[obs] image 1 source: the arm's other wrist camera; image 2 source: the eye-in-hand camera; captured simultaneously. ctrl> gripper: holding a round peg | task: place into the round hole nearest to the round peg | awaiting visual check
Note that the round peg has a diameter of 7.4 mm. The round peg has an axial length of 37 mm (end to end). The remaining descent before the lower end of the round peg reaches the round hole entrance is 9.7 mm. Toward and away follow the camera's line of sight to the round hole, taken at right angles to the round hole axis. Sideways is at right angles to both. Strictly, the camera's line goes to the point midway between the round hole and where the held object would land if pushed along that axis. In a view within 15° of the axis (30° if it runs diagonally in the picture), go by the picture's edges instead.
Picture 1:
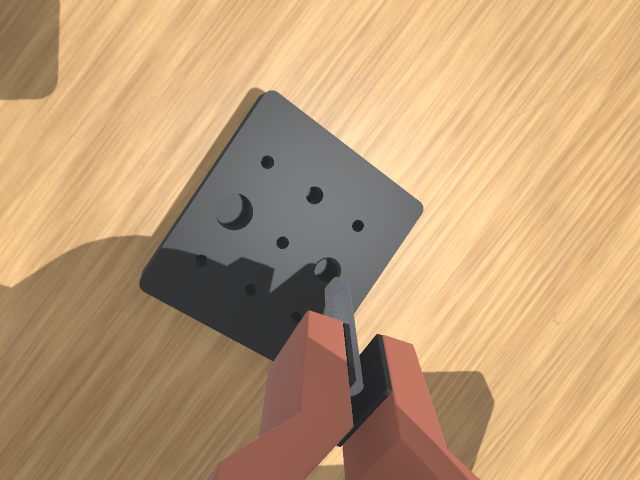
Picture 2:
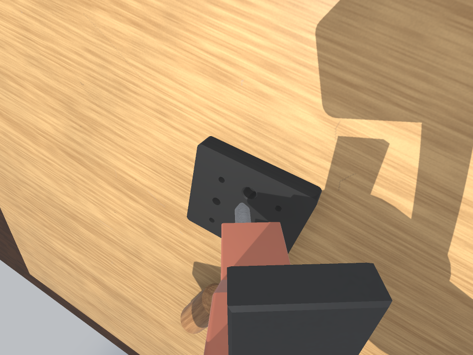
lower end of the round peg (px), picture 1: (336, 280)
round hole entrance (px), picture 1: (327, 271)
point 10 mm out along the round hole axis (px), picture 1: (336, 280)
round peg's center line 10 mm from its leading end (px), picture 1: (338, 304)
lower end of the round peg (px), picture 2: (241, 204)
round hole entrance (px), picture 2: (249, 193)
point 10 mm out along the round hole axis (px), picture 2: (241, 204)
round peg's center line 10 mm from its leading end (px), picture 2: (242, 218)
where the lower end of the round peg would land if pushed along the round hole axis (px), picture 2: (249, 193)
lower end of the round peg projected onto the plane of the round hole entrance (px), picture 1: (327, 271)
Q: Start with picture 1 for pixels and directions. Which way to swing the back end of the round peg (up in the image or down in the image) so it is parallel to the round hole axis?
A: up
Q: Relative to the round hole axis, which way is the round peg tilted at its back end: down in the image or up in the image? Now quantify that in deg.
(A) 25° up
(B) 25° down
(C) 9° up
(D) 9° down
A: B
